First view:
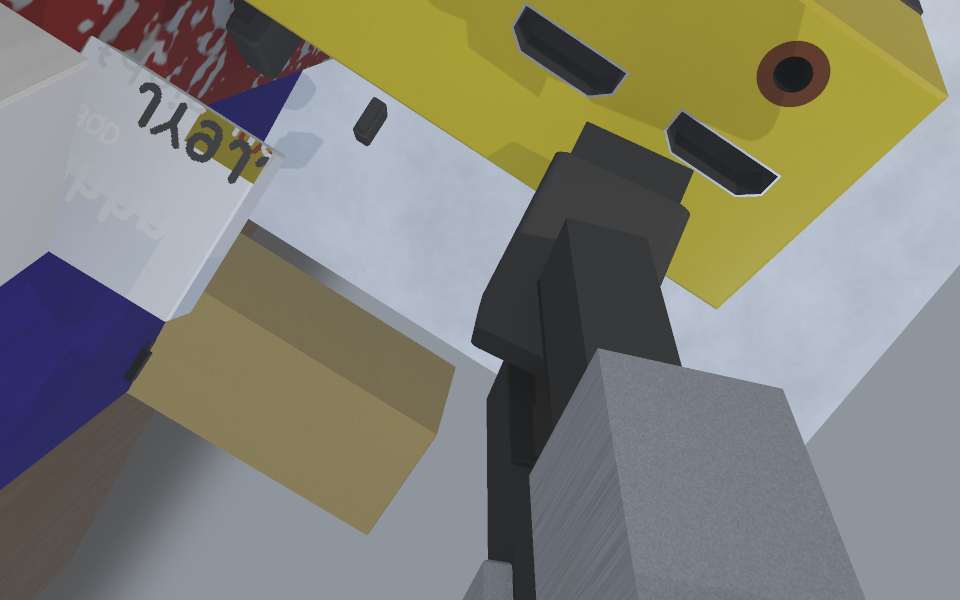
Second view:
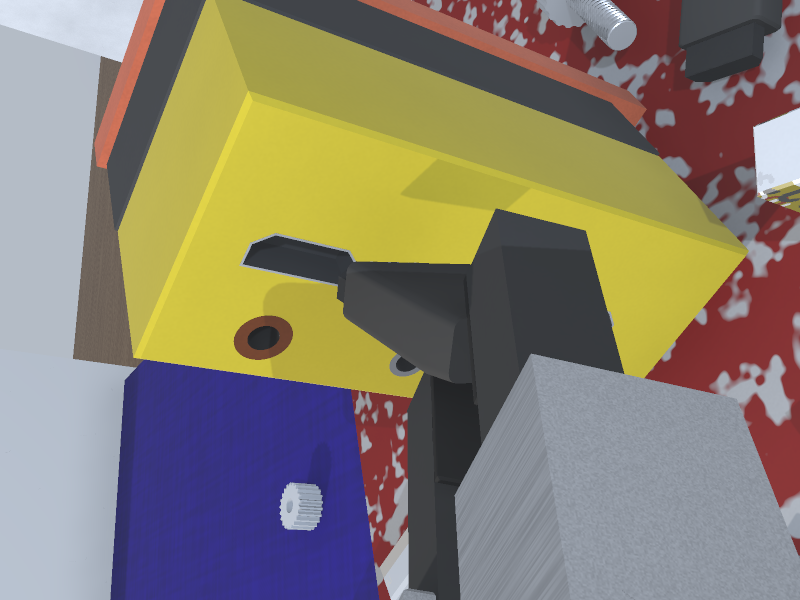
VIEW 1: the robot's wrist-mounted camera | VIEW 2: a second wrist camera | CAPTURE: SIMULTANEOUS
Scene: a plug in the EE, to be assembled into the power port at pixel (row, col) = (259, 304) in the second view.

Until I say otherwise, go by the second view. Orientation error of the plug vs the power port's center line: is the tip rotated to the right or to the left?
left
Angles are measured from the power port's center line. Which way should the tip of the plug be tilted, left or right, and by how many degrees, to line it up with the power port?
Right, 15 degrees
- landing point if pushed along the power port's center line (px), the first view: (641, 136)
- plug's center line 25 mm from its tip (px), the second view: (452, 312)
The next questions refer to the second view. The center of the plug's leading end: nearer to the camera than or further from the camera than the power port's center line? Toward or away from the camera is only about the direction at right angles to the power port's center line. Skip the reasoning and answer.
further
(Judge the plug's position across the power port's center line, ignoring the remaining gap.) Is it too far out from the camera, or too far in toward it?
Too far out from the camera, 6.2 mm.
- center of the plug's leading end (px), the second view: (390, 280)
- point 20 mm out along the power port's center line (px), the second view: (329, 328)
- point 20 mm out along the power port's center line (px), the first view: (708, 211)
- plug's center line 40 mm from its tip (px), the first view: (552, 333)
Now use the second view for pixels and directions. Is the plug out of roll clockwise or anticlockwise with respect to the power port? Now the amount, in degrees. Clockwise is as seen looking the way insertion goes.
anticlockwise, 12°
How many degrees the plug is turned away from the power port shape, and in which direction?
12° counterclockwise
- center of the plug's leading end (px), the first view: (635, 155)
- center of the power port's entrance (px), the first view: (716, 159)
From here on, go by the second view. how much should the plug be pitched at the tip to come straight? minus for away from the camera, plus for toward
+22°
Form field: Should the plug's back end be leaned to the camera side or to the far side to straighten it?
The back end should be leaned 22° to the far side.
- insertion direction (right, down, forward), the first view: [0.30, -0.59, 0.75]
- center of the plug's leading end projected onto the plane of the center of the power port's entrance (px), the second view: (378, 255)
